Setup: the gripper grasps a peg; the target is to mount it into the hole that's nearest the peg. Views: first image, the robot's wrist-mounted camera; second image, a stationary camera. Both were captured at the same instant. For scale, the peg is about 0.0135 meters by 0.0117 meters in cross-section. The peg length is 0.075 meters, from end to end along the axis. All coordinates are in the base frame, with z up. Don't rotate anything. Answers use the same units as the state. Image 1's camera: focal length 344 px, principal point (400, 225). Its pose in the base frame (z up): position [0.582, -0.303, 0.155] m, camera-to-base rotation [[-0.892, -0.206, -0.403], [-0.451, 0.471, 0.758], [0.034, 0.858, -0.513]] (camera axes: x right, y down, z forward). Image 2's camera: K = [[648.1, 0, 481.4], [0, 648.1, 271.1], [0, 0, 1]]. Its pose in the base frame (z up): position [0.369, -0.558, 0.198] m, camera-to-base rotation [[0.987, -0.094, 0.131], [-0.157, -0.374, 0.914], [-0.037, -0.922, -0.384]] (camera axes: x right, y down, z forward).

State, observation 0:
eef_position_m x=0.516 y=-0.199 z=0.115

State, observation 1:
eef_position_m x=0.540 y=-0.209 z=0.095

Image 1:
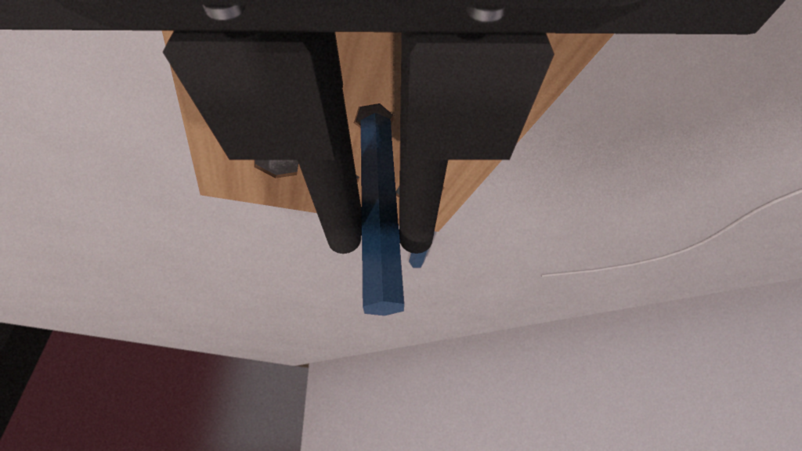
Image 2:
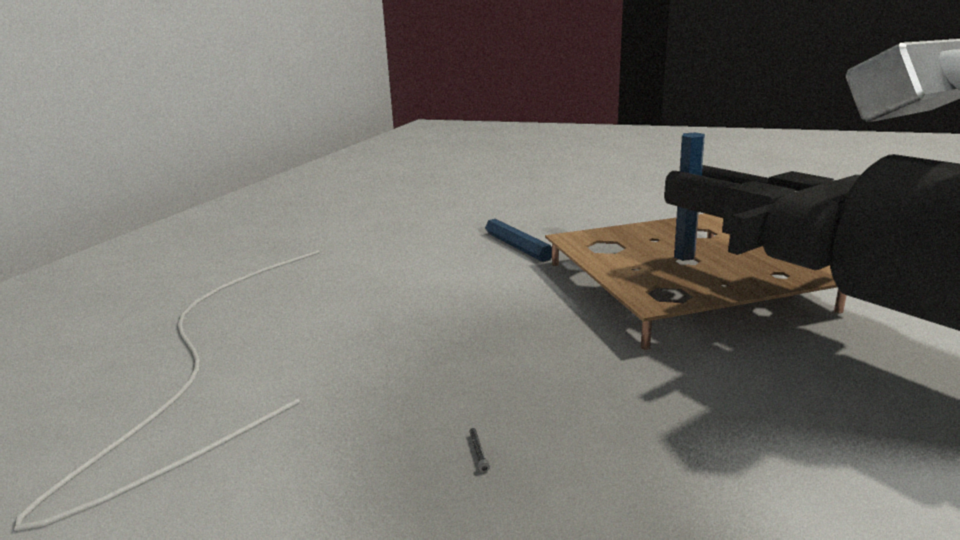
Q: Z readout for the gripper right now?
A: 0.095
